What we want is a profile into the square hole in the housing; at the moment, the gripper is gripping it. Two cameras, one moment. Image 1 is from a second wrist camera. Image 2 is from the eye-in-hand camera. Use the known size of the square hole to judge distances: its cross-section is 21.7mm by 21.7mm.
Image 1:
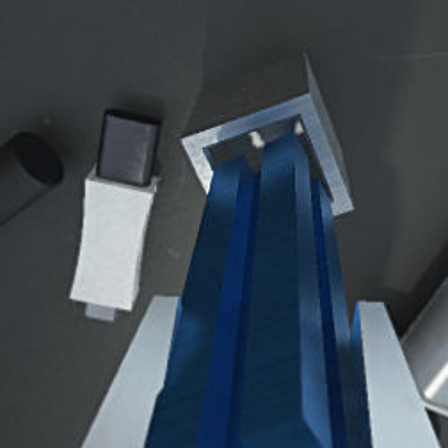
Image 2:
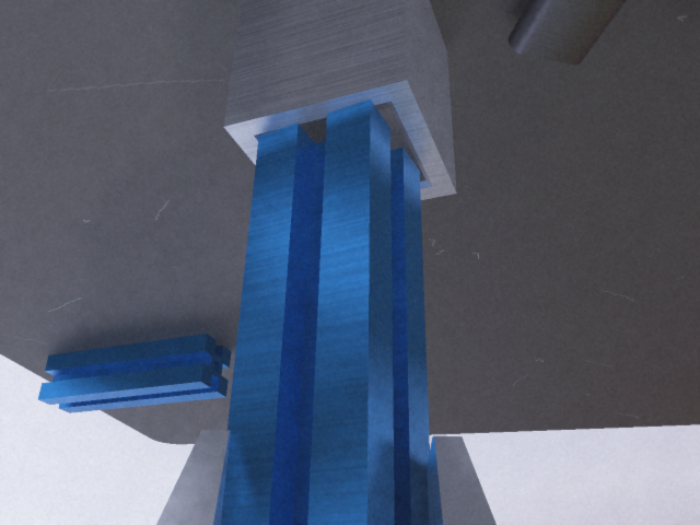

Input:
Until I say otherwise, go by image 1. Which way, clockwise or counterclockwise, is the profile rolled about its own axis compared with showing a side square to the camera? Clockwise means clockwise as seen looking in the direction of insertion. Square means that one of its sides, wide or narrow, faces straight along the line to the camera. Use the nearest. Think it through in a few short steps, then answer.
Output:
Across its tip, its midline runs from (235, 201) to (312, 167)
Square to the camera, that would run from (230, 183) to (316, 186)
So it's rolled about 29° counterclockwise
=> counterclockwise
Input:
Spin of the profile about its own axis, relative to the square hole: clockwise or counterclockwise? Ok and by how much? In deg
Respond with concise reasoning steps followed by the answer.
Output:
Across its tip, its midline runs from (235, 201) to (312, 167)
Matched to the square hole, that would run from (233, 198) to (314, 171)
So it's rolled about 6° counterclockwise
=> counterclockwise, 6 degrees
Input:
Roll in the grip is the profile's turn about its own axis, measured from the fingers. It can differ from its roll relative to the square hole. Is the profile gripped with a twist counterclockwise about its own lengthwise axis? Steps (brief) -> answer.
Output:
Across its tip, its midline runs from (235, 201) to (312, 167)
Square in the fingers, that would run from (230, 183) to (316, 186)
So it's rolled about 28° counterclockwise
=> yes
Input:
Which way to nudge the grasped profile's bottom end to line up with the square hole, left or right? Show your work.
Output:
Tip at (273, 184), square hole at (269, 175)
Gap along the axis ≈ 0.2 mm
Pushed straight in, it lands at (273, 184)
Its miss has a component of 4.6 px right
Scale that way ≈ 4.36 px/mm
Offset = 4.6 / 4.36 = 1.1 mm
=> left
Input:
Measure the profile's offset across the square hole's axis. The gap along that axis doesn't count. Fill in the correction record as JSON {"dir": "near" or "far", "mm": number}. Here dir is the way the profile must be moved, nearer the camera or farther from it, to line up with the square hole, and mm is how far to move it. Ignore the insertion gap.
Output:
{"dir": "near", "mm": 2.3}
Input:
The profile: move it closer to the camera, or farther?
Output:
Closer
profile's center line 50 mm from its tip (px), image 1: (267, 331)
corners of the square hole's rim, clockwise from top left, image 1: (206, 150), (297, 117), (329, 199), (243, 228)
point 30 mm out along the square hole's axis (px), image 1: (265, 246)
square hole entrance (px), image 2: (347, 162)
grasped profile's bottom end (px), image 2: (341, 154)
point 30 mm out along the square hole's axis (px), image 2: (343, 323)
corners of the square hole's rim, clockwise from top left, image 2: (261, 137), (387, 106), (426, 184), (315, 207)
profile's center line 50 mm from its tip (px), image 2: (332, 455)
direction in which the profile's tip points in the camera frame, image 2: [0.02, -0.87, 0.49]
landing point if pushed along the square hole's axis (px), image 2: (341, 153)
